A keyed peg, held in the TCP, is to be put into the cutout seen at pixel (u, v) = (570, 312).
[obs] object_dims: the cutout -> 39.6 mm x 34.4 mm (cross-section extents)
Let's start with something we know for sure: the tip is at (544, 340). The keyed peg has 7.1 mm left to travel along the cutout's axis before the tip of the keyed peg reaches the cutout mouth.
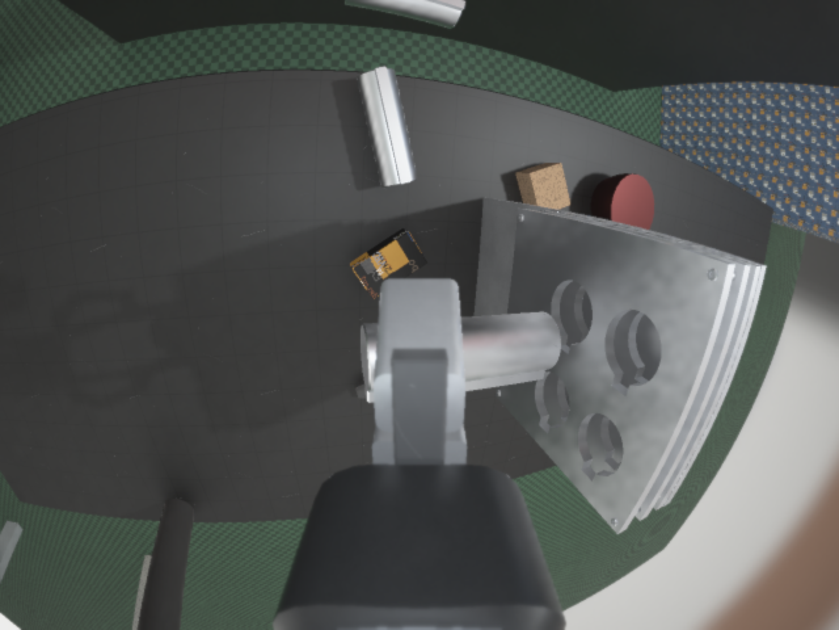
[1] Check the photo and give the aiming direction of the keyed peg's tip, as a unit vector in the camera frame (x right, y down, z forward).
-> [0.96, -0.06, 0.26]
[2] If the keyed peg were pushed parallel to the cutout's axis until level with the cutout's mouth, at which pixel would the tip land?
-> (554, 339)
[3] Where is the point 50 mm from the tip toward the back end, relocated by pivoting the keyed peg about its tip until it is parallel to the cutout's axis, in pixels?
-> (464, 351)
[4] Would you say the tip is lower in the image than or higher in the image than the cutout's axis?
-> lower
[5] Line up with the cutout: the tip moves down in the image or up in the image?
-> up
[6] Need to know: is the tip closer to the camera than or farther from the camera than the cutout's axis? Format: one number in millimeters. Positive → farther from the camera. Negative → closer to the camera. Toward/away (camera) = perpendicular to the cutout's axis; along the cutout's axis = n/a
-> 16.9
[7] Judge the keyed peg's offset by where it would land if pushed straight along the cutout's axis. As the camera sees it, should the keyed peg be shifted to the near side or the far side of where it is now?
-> the near side
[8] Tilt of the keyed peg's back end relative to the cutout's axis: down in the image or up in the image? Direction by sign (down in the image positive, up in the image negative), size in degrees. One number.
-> -1
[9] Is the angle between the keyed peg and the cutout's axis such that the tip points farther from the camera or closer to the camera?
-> closer
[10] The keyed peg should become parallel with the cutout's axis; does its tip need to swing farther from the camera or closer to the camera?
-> farther
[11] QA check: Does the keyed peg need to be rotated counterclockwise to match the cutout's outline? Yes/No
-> No
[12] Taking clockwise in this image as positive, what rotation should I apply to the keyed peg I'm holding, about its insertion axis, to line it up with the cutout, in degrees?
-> +7°
